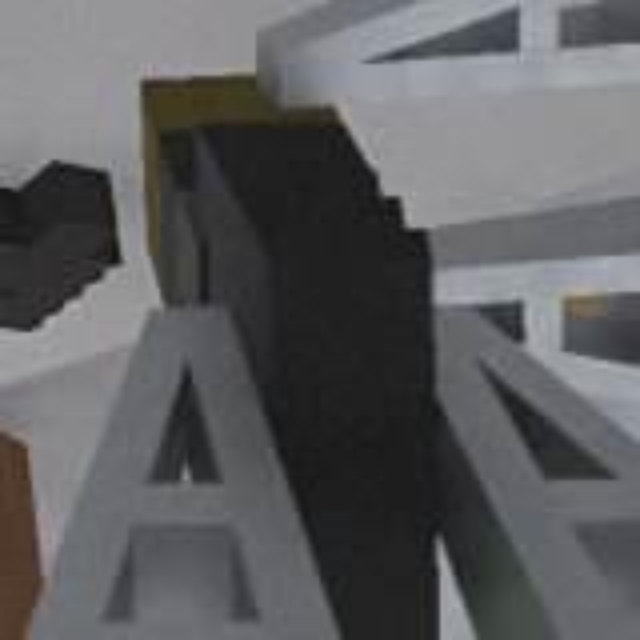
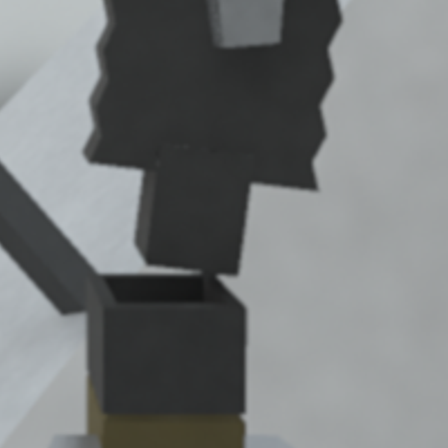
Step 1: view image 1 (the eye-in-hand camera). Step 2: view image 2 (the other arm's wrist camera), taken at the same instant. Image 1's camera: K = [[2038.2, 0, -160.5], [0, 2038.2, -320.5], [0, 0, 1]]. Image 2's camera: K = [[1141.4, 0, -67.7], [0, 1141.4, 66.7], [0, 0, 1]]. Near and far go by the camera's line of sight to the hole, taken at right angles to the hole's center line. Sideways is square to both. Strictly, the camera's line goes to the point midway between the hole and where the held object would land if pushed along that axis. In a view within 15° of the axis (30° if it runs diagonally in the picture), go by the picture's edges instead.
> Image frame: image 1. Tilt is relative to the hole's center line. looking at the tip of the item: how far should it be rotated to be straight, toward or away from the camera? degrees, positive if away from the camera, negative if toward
-6.5°
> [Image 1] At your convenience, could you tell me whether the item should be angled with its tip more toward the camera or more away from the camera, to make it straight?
Toward
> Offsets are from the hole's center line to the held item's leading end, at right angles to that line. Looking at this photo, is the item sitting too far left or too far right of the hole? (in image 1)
It's sitting too far left.
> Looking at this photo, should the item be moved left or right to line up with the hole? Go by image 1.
It should be moved right.
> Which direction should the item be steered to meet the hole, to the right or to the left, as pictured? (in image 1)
It should be steered to the right.
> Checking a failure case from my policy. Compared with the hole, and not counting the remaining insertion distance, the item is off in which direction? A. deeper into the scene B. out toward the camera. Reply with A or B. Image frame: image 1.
B
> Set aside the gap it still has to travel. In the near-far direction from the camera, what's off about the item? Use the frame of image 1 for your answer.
It's too near the camera.
